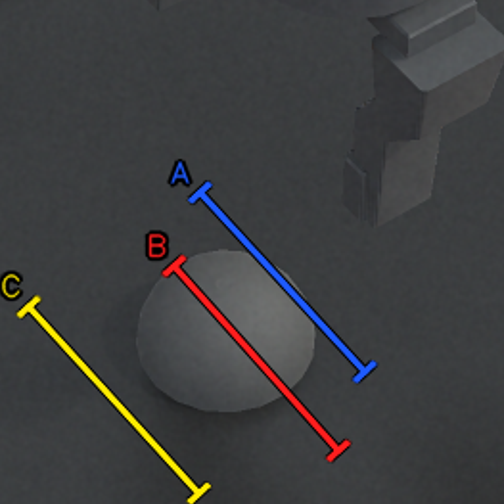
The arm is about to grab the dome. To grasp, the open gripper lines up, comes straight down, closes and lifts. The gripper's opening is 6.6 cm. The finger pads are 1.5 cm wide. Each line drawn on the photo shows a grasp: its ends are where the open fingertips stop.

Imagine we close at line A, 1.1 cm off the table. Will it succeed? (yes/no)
no
